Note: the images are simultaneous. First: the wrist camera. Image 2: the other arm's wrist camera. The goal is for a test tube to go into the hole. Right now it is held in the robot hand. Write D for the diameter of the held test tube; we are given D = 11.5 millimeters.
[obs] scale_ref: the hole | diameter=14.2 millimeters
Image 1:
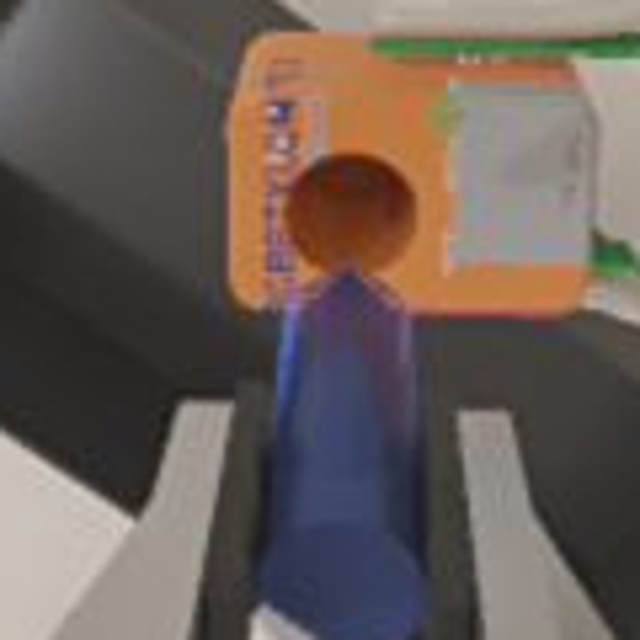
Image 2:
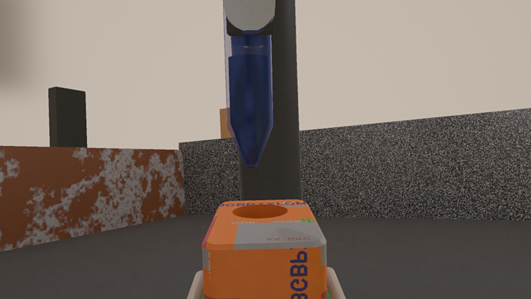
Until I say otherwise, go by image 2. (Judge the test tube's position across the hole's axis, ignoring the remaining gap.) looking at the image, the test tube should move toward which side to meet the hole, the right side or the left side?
the right side
